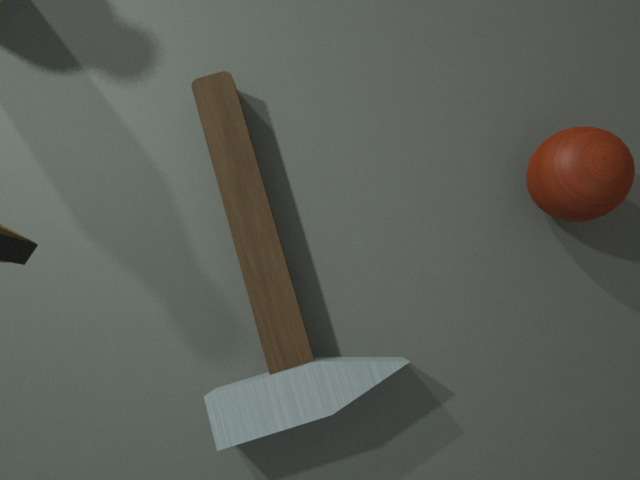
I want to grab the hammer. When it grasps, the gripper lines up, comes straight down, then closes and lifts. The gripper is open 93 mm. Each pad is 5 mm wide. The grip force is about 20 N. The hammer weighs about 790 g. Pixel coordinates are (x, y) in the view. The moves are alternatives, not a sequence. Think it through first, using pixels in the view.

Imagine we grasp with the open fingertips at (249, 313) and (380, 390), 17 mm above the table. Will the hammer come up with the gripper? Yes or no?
Way in: clear.
The fingers overlap it by 14 mm from their tips.
They meet a corner or a slope.
That's too steep for friction to hold.
Answer: No

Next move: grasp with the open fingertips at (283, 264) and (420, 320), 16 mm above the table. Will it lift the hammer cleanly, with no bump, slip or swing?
Way in: a finger hits the hammer at (283, 259).
Answer: No
